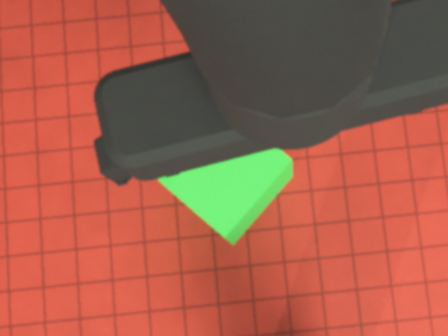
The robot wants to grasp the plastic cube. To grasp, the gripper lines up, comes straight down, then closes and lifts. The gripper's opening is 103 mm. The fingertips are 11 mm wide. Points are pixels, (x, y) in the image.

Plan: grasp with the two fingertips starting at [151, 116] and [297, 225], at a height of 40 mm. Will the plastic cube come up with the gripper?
Yes.
